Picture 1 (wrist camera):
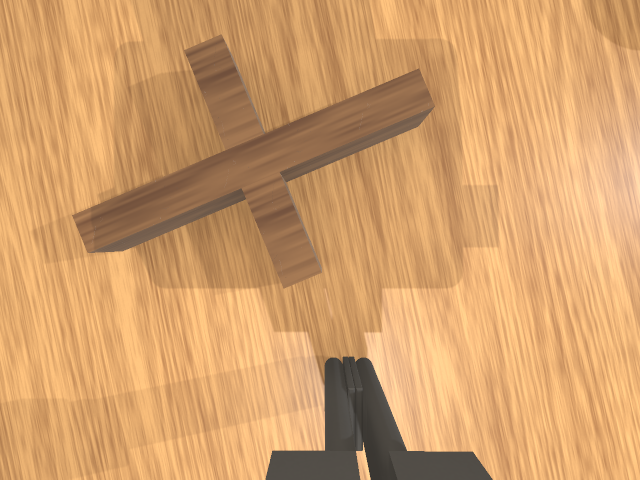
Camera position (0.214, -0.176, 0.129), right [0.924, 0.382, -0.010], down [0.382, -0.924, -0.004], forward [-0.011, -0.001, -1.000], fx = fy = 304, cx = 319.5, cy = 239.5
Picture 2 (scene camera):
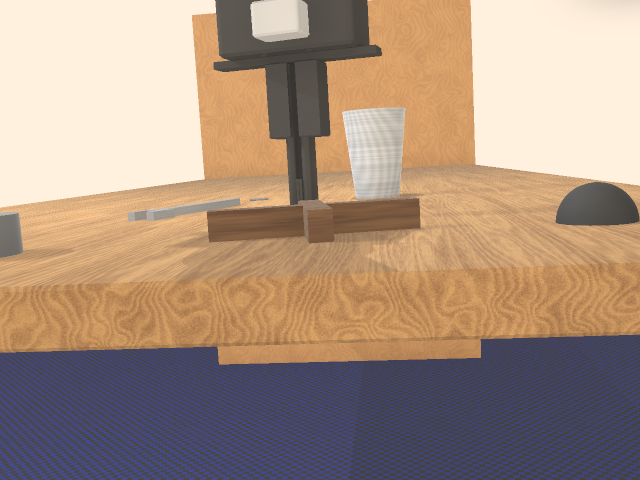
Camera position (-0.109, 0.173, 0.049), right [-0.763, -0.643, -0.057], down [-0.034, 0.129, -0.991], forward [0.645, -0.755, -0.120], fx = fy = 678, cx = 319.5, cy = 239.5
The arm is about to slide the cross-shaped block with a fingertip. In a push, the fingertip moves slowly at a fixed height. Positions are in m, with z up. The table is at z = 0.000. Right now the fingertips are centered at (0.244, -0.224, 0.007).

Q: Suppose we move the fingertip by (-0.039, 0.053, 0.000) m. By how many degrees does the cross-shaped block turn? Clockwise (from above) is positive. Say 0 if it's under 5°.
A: -9
